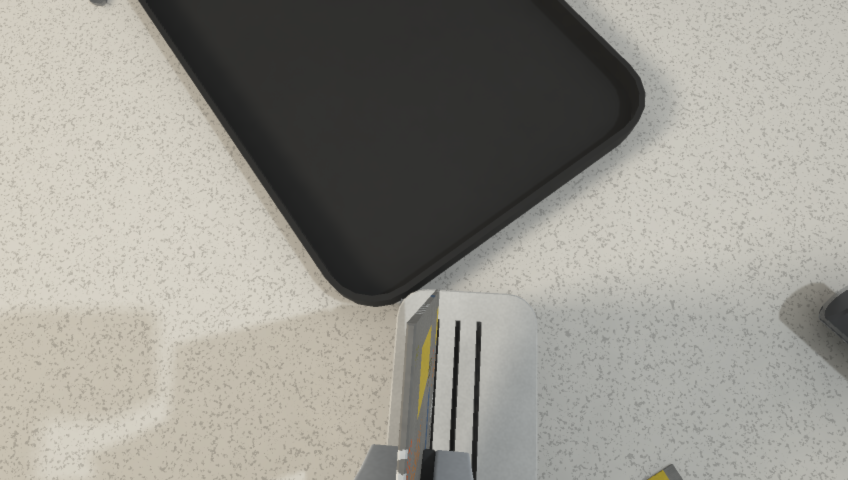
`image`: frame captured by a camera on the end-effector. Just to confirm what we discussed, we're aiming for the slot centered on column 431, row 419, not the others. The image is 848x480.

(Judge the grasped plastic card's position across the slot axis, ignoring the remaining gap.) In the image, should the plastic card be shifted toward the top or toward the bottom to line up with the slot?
Toward the bottom

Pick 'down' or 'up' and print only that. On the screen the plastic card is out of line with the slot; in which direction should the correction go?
down

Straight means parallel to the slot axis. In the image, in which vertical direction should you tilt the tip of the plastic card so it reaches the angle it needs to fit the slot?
Down

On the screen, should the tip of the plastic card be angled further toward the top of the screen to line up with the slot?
No

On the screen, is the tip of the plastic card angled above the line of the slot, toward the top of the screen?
Yes
